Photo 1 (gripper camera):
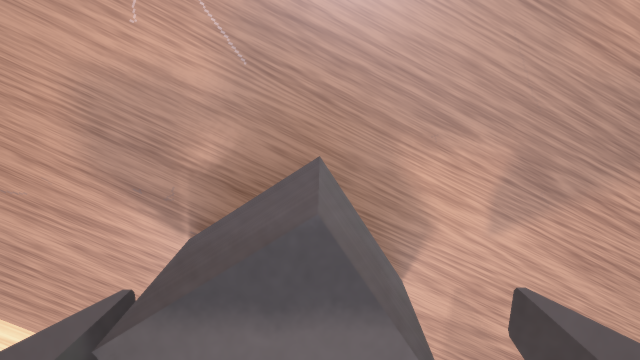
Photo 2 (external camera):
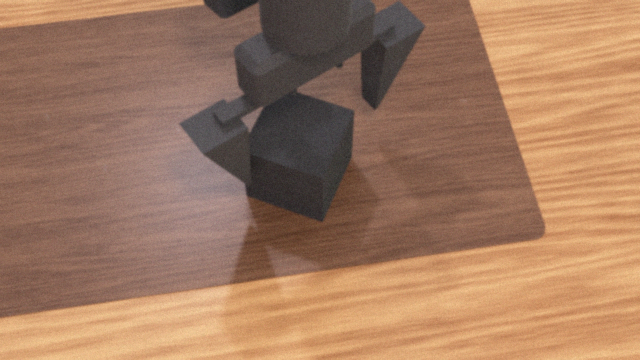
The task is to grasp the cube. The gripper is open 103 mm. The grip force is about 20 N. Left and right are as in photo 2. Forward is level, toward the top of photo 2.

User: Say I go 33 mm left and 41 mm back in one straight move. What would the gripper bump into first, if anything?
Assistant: The cube
